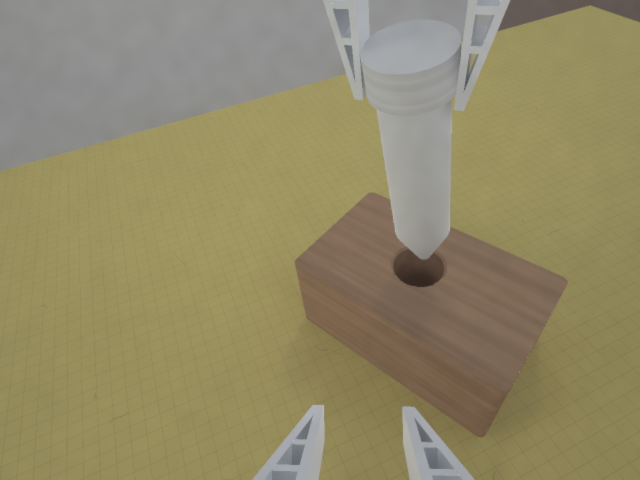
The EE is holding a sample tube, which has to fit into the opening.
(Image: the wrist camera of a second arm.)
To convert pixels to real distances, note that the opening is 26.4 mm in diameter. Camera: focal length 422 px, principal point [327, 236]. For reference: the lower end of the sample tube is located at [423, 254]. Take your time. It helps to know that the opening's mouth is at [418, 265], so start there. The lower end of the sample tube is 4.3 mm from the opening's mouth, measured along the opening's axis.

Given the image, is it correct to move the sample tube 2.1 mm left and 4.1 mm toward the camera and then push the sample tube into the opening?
Not yet. Swing the sample tube's top 6° right and 7° away from the camera, pivoting on its leading end. Then make that move, and slide it straight in.
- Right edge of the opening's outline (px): [444, 268]
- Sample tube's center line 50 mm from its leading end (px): [419, 187]
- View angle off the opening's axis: 40°
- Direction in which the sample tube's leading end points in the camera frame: [0.22, 0.60, 0.77]
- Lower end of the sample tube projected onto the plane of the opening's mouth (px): [423, 259]
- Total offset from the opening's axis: 4.6 mm
